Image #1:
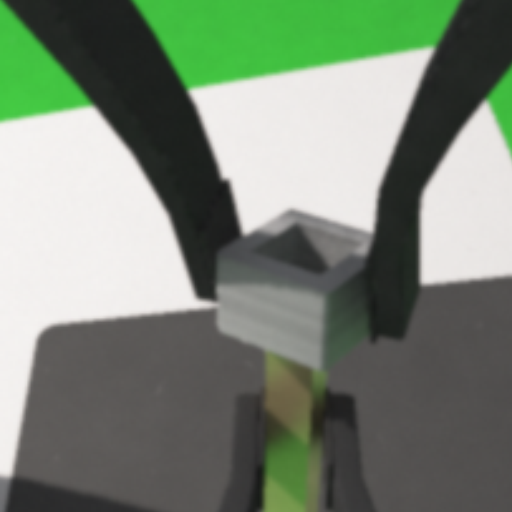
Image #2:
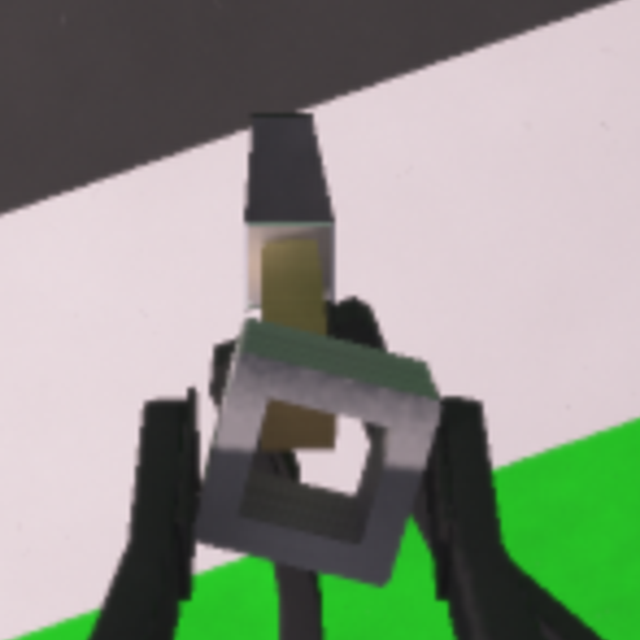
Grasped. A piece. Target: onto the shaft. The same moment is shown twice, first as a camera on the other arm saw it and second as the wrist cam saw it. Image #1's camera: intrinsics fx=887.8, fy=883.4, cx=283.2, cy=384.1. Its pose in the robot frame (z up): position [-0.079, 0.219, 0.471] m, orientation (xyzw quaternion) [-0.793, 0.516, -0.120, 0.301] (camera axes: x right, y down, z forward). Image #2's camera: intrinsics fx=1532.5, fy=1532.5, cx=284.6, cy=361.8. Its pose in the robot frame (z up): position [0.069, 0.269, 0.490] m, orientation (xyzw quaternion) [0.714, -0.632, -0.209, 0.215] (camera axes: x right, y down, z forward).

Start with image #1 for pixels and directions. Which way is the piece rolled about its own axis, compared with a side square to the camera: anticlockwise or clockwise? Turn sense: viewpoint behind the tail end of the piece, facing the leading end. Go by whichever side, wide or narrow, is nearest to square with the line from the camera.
clockwise
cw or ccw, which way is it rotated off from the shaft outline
cw
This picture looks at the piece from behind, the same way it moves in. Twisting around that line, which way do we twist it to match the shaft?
Counterclockwise.
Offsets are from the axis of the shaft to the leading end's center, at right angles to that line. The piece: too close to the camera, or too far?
Too close
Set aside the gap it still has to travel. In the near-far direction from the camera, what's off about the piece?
It's too near the camera.
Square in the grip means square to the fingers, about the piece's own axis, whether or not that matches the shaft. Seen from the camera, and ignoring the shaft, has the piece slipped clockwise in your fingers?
Yes
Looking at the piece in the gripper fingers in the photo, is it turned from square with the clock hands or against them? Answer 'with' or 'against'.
with
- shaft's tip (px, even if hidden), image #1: [299, 319]
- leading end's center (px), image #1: [305, 323]
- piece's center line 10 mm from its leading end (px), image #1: [307, 257]
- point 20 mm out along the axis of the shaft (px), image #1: [304, 180]
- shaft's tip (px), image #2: [298, 413]
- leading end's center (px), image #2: [313, 427]
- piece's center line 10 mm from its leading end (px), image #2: [314, 466]
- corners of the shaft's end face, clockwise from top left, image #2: [259, 377], [336, 376], [336, 449], [260, 450]
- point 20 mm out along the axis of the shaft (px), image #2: [303, 496]
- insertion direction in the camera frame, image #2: [-0.01, -0.28, 0.96]
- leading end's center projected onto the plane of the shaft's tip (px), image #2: [313, 426]
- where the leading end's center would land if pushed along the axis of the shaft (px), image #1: [305, 325]
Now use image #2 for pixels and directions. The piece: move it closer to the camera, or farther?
Closer
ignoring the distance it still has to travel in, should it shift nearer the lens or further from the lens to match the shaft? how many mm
nearer the lens, 1.3 mm
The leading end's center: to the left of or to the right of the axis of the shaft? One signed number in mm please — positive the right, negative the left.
+1.2
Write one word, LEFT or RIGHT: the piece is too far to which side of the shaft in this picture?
RIGHT
